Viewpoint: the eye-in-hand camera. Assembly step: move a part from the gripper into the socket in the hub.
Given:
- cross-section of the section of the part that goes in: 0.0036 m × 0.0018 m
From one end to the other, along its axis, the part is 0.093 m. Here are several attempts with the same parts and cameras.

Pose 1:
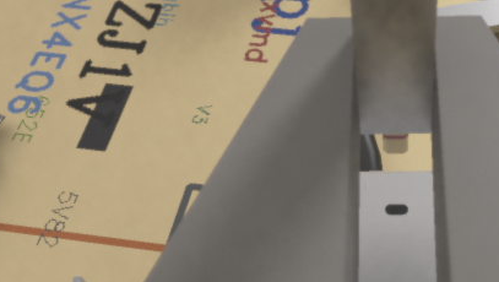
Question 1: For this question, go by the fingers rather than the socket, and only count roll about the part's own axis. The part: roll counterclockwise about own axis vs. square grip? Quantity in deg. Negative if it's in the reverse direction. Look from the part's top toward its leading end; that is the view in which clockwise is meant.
0.0
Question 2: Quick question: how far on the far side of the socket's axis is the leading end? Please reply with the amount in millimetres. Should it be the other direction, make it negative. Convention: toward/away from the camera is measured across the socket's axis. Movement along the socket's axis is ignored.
0.0
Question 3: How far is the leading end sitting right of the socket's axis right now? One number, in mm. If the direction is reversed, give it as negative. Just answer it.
0.0
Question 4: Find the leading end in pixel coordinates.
(395, 148)

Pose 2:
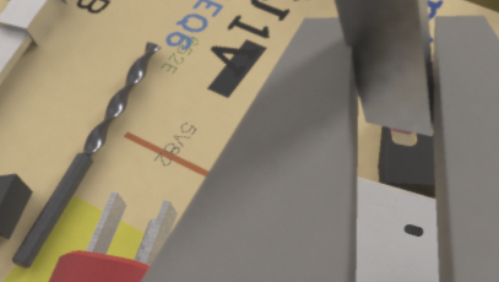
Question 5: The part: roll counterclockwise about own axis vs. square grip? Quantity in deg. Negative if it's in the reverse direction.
-16.4
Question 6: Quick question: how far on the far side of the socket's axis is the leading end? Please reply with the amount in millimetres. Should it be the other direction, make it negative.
-2.8
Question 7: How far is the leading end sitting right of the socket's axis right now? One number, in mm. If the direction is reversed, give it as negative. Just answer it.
-0.8
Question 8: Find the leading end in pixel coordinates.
(404, 139)

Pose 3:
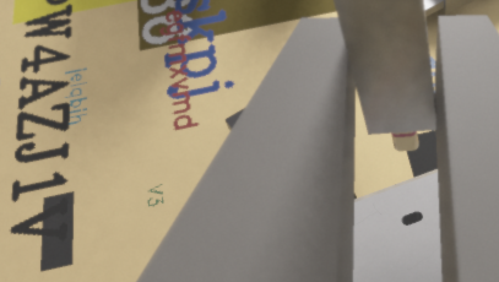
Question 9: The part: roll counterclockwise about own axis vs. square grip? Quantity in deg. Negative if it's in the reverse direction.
0.1
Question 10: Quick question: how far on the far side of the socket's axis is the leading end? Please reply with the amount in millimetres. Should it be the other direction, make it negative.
-1.7
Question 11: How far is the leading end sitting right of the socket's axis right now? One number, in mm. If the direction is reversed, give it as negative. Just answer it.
-0.2
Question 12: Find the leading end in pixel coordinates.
(406, 145)

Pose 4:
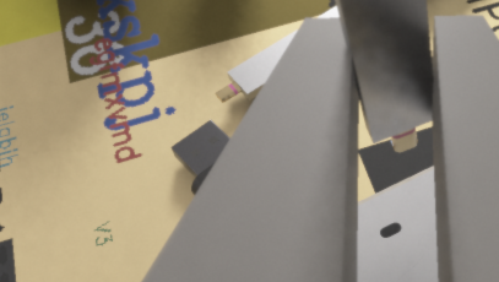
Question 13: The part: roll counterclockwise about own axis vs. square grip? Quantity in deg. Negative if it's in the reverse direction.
20.9
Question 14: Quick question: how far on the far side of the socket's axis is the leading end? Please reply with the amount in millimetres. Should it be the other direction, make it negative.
1.5
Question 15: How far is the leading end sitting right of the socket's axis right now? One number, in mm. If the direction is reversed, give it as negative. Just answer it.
2.4
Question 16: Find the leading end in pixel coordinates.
(405, 145)

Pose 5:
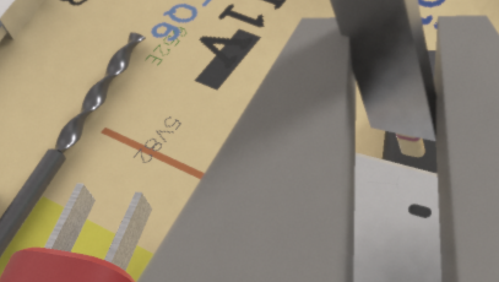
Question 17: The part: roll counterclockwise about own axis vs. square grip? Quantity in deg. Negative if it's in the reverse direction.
-21.7
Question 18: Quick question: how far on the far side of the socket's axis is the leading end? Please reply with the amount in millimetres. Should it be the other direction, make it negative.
1.1
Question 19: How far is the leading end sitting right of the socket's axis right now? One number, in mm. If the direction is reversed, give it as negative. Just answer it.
-0.4
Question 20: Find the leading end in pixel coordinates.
(413, 151)

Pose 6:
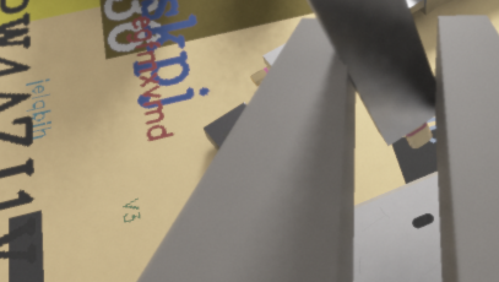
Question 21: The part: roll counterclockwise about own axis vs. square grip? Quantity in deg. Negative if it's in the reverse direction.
29.4
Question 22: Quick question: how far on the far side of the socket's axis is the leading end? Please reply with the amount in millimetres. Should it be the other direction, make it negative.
2.4
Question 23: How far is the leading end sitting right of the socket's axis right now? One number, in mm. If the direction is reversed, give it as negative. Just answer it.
-0.8
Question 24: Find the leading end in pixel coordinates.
(421, 140)
